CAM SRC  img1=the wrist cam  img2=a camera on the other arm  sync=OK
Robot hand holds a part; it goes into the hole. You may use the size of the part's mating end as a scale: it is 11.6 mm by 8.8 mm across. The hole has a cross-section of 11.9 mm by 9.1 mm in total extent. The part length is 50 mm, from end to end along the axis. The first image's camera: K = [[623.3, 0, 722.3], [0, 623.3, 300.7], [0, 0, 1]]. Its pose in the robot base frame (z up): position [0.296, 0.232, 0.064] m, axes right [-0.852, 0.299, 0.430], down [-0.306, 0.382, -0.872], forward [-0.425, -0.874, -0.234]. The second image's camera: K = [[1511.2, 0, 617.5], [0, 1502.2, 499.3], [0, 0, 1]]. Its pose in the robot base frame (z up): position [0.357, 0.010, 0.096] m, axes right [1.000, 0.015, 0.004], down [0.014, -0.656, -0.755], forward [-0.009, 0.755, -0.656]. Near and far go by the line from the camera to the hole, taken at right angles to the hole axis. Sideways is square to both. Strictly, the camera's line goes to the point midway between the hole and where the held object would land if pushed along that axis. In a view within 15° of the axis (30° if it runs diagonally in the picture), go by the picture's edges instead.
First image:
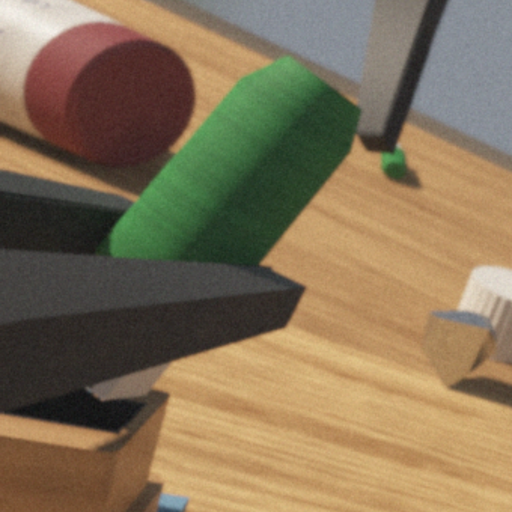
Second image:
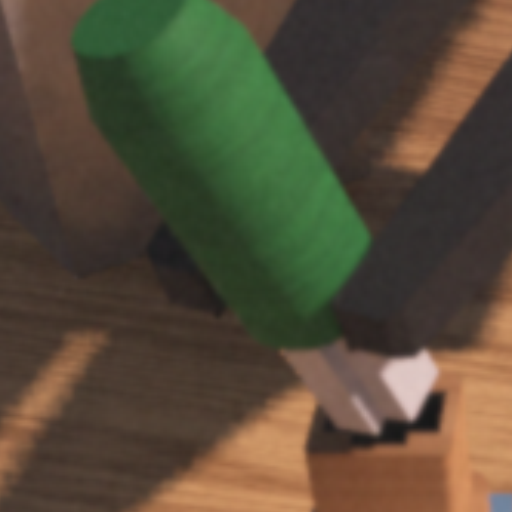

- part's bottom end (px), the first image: (86,373)
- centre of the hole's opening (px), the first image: (73,407)
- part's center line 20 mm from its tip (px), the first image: (186,252)
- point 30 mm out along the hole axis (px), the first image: (119,200)
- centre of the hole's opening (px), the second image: (385,411)
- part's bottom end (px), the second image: (380,391)
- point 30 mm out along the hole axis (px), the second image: (355,164)
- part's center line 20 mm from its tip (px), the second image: (295,263)
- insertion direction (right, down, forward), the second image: [0.00, 0.75, 0.66]
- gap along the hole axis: 4.1 mm
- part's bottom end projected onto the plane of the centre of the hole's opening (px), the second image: (384,421)
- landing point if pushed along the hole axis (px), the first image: (80,400)
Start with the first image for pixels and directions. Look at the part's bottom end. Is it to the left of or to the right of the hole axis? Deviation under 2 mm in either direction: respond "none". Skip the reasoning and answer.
none
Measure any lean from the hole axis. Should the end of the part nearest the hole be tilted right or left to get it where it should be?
right
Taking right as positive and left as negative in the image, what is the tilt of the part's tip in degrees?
-20°
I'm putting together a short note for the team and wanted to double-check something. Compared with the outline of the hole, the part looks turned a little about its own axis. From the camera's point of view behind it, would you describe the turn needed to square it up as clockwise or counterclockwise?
Counterclockwise
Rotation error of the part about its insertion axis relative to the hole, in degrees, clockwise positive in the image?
+23
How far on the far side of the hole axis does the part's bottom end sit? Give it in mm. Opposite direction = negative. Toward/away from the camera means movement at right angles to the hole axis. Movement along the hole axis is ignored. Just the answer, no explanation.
1.8
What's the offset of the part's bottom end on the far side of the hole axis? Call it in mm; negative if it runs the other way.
1.8
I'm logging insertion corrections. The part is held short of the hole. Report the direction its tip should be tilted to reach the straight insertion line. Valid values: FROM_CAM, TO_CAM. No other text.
FROM_CAM
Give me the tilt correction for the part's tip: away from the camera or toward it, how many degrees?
Away from the camera, 7°
